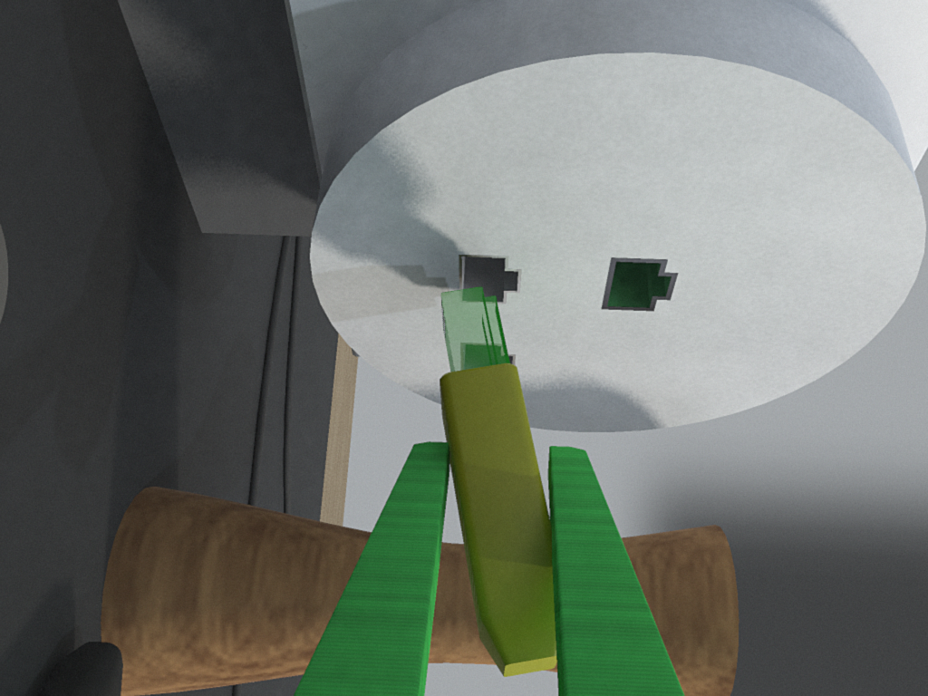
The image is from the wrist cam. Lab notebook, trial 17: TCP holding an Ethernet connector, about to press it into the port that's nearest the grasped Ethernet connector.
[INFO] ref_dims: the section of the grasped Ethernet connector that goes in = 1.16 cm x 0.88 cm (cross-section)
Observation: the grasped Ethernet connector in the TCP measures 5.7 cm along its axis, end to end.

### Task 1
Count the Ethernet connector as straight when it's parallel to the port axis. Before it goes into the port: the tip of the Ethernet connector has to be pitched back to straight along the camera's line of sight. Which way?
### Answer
Away from the lens

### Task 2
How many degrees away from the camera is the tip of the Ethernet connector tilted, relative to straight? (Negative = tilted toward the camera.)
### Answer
-5.3°

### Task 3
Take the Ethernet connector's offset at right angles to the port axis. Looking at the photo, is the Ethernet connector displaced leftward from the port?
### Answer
Yes

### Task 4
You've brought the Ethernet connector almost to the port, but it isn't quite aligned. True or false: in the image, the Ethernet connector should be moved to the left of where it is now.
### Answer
False

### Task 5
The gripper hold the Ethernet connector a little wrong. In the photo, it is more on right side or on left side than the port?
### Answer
Left side

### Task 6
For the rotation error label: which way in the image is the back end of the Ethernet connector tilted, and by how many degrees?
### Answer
Right, 12.4°

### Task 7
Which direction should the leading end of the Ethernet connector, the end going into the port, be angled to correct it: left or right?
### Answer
right

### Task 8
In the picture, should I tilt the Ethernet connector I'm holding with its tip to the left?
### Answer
No
